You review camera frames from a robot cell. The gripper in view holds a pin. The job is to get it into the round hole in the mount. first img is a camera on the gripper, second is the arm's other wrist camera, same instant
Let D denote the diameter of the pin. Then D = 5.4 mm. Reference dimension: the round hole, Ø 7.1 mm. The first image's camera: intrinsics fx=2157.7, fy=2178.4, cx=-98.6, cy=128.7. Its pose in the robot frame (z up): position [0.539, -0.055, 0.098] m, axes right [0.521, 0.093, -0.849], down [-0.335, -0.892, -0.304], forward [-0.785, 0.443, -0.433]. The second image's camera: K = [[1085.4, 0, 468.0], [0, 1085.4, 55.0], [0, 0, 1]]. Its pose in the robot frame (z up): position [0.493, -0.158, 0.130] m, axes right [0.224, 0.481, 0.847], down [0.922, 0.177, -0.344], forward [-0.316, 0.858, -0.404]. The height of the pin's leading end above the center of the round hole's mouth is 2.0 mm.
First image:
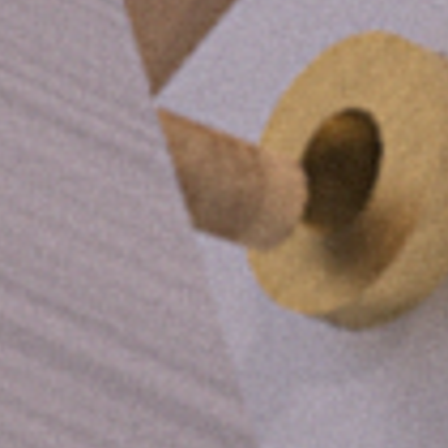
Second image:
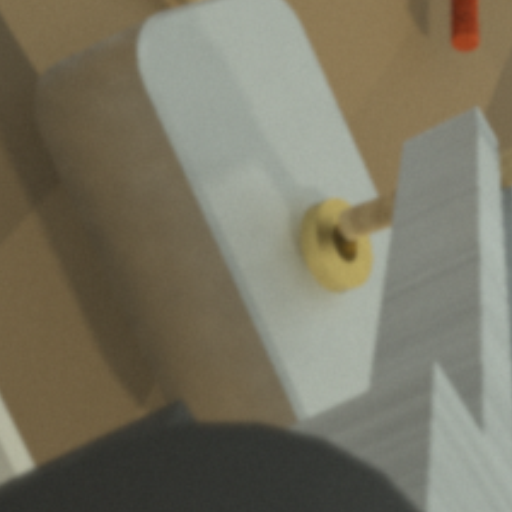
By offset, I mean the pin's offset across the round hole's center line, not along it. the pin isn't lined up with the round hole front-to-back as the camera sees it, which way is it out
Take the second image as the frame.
forward, toward the camera

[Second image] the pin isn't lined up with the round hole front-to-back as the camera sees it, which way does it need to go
back, away from the camera
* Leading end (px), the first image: (281, 207)
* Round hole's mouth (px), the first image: (337, 170)
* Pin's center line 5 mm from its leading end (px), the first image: (208, 180)
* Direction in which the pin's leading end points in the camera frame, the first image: [0.85, 0.30, 0.44]
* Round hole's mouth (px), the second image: (345, 242)
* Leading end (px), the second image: (345, 225)
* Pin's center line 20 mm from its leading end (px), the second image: (444, 190)
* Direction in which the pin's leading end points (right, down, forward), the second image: [-0.84, 0.35, 0.41]
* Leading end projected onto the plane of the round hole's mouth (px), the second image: (335, 229)
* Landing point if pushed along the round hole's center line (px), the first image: (309, 218)
